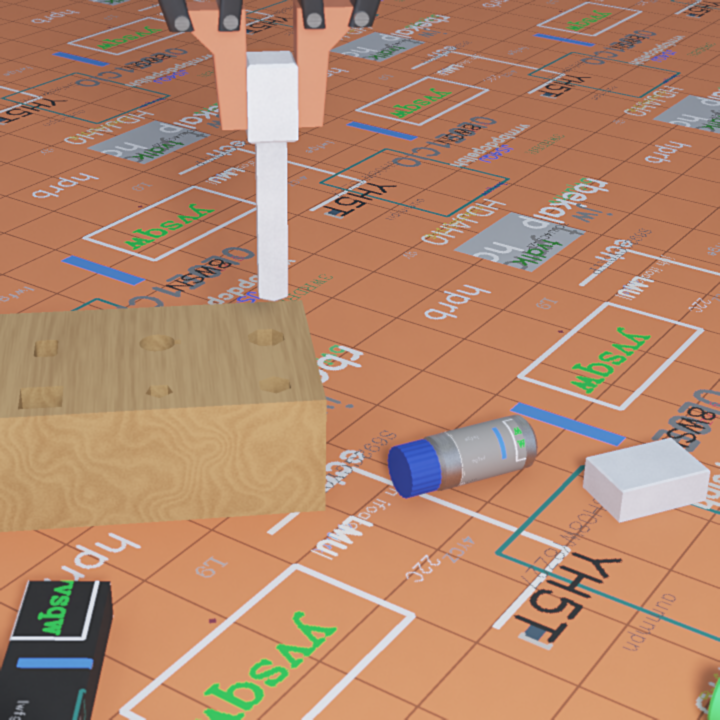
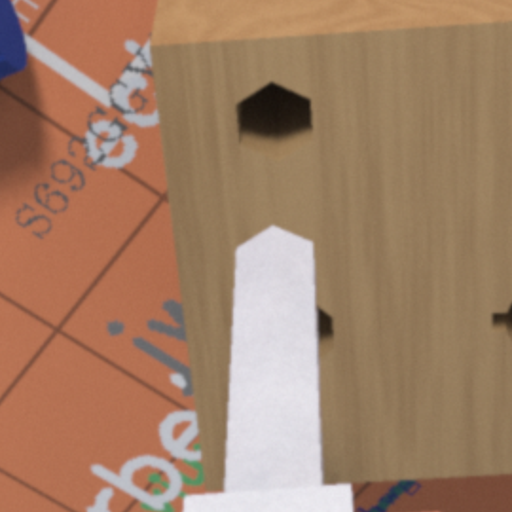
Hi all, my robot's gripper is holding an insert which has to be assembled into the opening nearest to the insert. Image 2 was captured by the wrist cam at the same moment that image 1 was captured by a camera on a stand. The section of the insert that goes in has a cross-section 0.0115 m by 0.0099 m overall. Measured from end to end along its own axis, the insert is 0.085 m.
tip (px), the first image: [272, 295]
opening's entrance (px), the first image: [274, 384]
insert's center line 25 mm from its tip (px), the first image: [271, 229]
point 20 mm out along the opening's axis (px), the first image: [274, 335]
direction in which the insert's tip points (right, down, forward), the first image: [-0.02, 0.88, 0.48]
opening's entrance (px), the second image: [274, 122]
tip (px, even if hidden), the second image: [276, 261]
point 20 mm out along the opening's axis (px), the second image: [274, 182]
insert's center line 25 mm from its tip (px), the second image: [276, 364]
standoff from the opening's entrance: 33 mm
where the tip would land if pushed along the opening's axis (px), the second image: [277, 153]
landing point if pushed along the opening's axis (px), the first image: [273, 377]
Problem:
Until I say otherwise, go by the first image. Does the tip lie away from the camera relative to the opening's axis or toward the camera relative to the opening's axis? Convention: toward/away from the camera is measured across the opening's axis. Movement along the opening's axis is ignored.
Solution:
away
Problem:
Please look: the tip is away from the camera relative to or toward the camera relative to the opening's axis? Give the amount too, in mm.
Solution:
5 mm away
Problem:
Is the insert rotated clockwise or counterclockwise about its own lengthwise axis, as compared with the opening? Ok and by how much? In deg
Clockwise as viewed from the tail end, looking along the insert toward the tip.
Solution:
1 degree counterclockwise
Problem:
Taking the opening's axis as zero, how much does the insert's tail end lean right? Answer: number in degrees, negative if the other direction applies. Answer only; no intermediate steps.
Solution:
0
